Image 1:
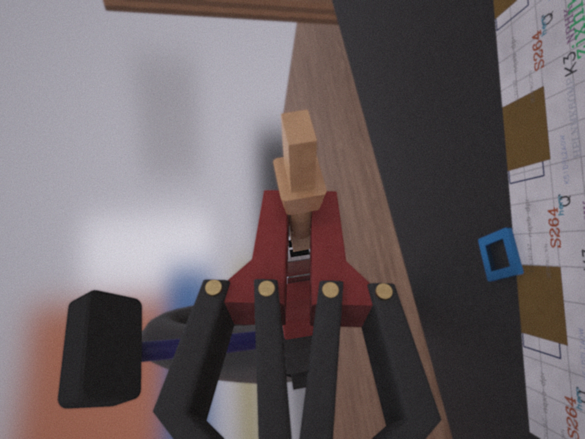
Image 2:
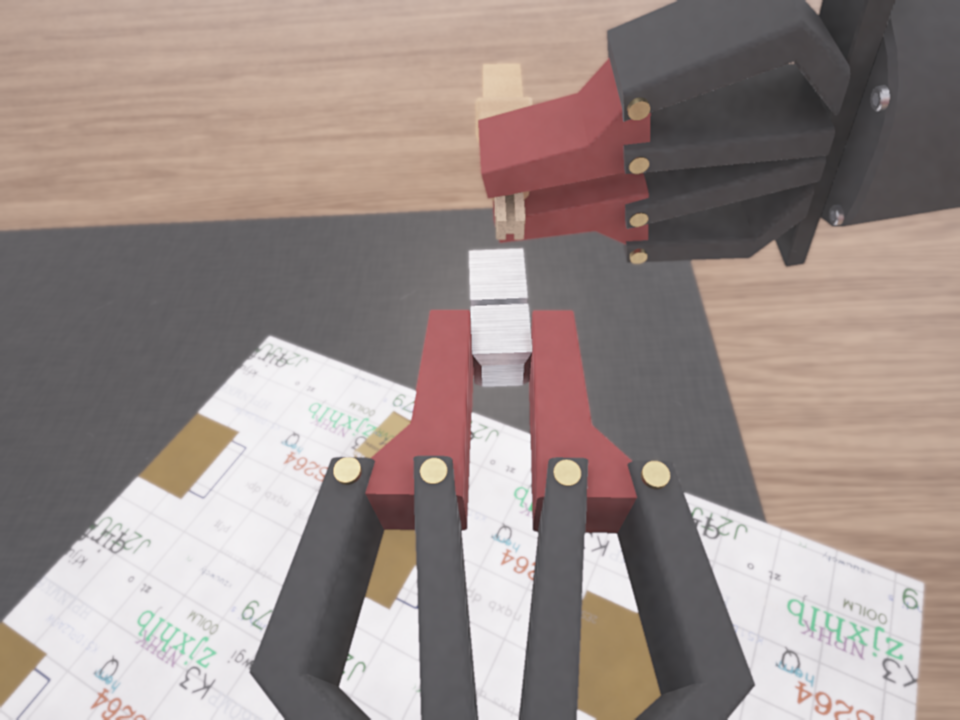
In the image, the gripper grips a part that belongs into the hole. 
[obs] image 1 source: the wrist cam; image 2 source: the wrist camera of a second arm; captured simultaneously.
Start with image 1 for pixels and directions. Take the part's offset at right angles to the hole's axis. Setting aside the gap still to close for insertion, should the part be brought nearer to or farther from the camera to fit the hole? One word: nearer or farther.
farther
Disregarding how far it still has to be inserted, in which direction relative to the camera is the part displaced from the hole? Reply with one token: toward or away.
toward
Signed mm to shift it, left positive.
0.6 mm
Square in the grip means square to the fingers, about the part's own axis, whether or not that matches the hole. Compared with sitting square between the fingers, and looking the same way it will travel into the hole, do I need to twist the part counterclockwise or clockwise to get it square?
clockwise
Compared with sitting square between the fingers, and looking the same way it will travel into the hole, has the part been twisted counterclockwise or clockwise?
counterclockwise
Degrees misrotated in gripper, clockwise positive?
-12°
